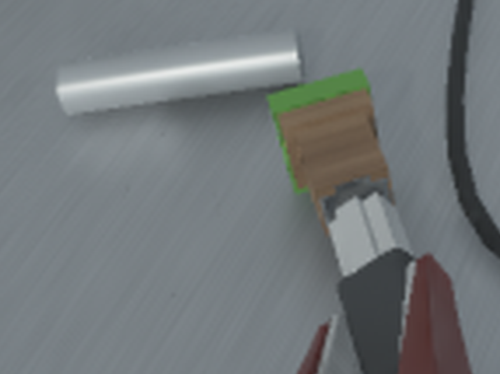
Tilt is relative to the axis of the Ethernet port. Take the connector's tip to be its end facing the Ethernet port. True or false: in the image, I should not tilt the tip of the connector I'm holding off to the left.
False
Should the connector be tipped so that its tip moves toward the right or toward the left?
Its tip should move toward the left.
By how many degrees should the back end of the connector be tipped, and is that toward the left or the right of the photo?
3°, toward the right.
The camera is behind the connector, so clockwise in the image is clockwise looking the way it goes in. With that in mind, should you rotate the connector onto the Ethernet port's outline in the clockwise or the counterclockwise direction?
Rotate it in the clockwise direction.
